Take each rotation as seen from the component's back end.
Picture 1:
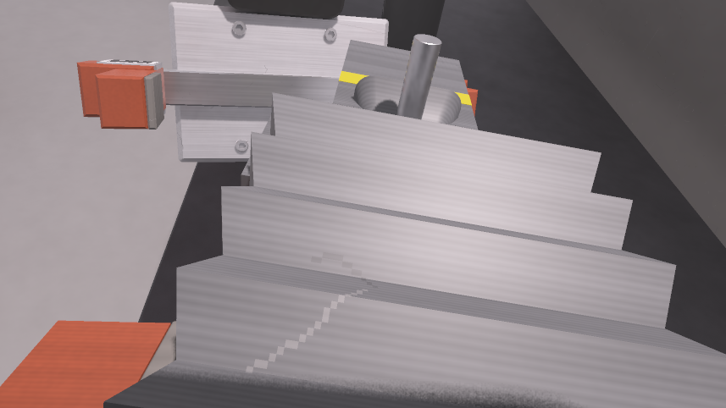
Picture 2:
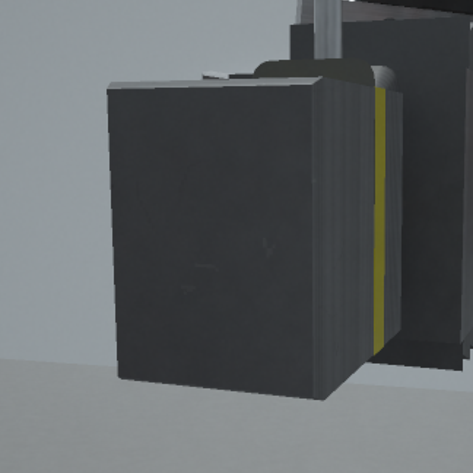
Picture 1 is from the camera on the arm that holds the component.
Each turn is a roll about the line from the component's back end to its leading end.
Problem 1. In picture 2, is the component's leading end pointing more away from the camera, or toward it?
toward

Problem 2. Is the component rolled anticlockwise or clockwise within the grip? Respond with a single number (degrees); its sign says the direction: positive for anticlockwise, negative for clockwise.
-9
